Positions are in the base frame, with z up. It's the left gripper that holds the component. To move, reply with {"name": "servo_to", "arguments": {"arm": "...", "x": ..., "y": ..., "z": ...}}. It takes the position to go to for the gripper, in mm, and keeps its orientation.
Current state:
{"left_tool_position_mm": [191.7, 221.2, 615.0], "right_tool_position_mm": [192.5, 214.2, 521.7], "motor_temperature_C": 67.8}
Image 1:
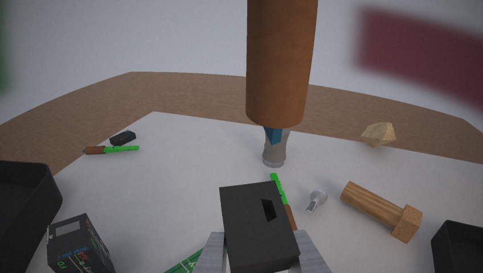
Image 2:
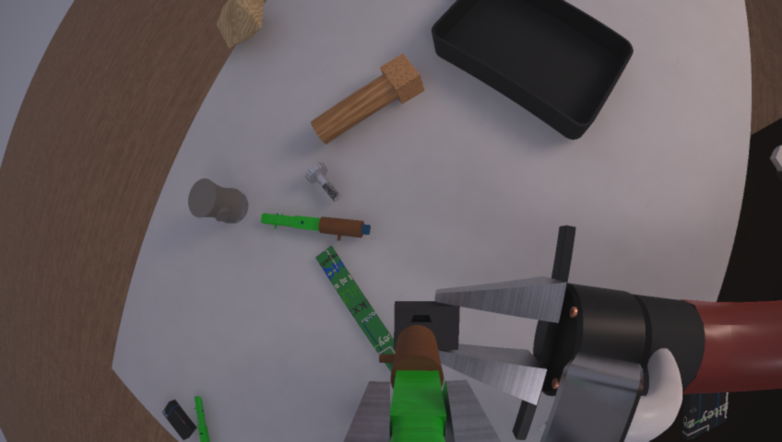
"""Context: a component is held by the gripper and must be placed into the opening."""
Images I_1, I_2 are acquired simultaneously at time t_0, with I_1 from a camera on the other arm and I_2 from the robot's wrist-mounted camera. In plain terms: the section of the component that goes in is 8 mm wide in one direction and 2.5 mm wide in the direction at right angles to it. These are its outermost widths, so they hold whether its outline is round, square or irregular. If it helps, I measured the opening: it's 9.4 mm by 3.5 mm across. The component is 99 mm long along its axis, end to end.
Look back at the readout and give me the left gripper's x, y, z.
[191.7, 221.2, 615.0]
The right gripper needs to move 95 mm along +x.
{"name": "servo_to", "arguments": {"arm": "right", "x": 287.5, "y": 214.2, "z": 521.7}}
